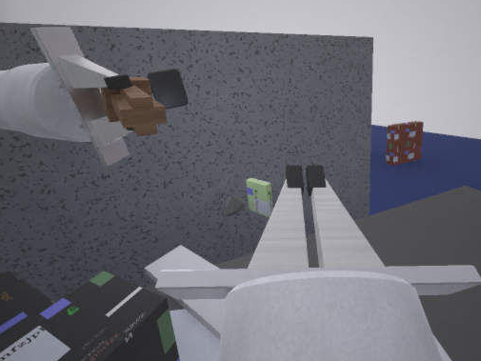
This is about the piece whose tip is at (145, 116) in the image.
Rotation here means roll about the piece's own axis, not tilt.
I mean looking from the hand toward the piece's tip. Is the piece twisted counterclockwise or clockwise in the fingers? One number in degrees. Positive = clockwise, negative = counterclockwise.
-10

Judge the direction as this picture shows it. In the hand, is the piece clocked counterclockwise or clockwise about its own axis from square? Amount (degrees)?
clockwise, 10 degrees

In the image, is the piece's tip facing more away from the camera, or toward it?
toward

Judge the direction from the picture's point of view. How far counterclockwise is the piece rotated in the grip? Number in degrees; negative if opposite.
-10
